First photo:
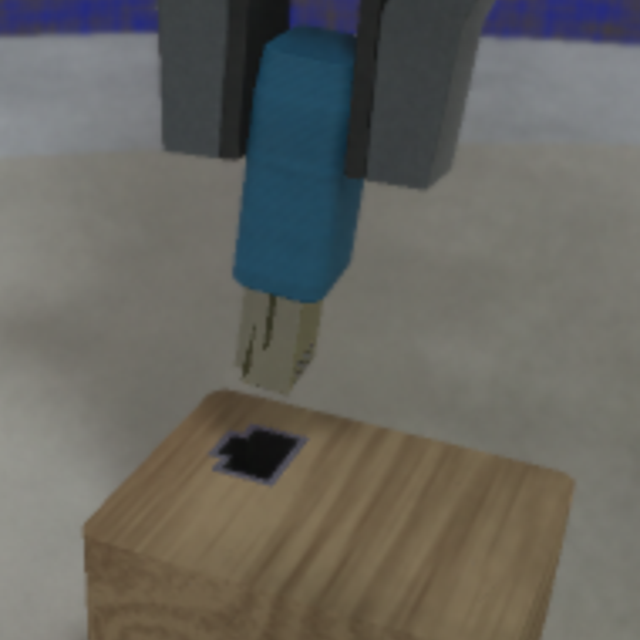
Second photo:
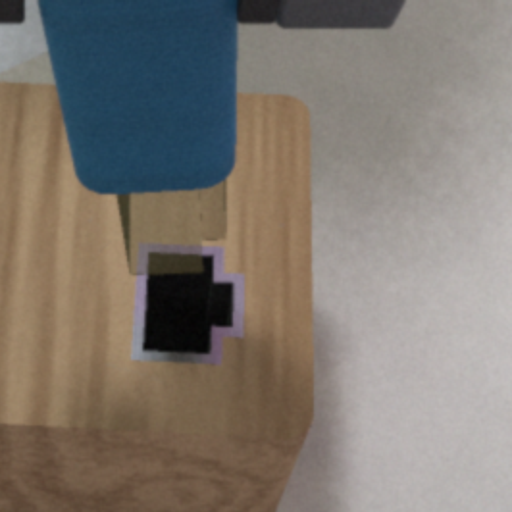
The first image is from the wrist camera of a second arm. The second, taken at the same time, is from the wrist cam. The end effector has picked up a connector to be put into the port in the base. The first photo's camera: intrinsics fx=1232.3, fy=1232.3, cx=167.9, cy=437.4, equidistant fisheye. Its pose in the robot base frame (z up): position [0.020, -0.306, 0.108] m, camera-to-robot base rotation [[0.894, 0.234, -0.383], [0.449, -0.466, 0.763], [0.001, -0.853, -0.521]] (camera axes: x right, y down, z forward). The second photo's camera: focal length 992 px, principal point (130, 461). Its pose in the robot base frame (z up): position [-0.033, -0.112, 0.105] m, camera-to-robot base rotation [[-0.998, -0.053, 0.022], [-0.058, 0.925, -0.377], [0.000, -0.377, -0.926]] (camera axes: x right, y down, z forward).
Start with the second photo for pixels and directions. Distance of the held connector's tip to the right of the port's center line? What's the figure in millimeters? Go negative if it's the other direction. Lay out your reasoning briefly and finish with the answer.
Leading end at (165, 221), port at (179, 302)
Gap along the axis ≈ 13.9 mm
Pushed straight in, it lands at (161, 301)
Its miss has a component of 17.9 px to the left
Scale that way ≈ 9.46 px/mm
Offset = 17.9 / 9.46 = 1.9 mm
=> -1.9
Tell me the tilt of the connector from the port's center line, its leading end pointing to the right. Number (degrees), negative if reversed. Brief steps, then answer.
Leading end at (165, 221)
20 mm back along its center line: (149, 59)
If it were straight, that would be at (174, 59)
The difference has a component of 24.3 px to the left
At about 13.49 px/mm, that's 24.3 / 13.49 = 1.8 mm
Its rear end leans asin(1.8 / 20) = 5° that way, so its leading end points to the right
=> 5
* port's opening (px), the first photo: (261, 453)
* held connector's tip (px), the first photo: (278, 370)
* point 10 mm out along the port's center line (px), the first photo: (264, 392)
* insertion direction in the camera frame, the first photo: [0.00, 0.85, 0.52]
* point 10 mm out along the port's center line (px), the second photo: (183, 247)
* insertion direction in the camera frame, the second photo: [0.00, 0.38, 0.93]
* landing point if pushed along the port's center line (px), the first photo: (273, 457)
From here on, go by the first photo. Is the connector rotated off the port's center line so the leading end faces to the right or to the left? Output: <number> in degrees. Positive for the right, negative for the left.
-5
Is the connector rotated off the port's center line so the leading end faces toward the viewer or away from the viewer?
away
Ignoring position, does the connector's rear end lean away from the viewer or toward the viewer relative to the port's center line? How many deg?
toward, 2°
